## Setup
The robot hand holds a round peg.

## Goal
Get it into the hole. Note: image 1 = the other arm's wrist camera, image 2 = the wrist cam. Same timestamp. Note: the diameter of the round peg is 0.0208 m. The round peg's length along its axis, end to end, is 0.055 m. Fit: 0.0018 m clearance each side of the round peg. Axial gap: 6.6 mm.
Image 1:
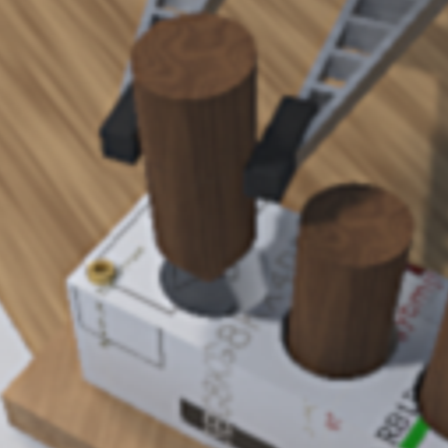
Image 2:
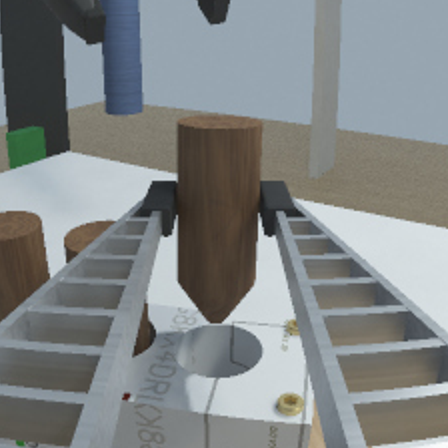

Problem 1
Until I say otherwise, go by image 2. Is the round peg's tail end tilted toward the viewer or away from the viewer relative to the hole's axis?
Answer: away
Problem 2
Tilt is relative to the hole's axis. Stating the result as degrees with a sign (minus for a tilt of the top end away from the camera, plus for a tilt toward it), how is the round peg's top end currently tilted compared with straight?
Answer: -3°
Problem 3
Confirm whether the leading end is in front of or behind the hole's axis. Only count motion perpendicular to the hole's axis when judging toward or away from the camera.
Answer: behind
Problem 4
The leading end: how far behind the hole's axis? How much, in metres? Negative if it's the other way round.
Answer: 0.0054
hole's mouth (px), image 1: (214, 275)
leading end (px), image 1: (208, 272)
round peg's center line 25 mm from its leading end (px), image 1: (202, 185)
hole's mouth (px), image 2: (218, 349)
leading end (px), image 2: (215, 318)
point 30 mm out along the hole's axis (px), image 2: (218, 252)
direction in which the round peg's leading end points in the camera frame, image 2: [-0.02, 0.97, 0.24]
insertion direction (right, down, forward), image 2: [0.00, 0.96, 0.30]
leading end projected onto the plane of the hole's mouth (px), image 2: (215, 337)
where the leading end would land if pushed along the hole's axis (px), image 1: (208, 293)
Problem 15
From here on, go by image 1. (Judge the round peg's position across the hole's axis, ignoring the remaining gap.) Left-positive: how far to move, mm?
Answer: -1.4 mm
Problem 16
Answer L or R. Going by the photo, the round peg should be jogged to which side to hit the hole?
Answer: R
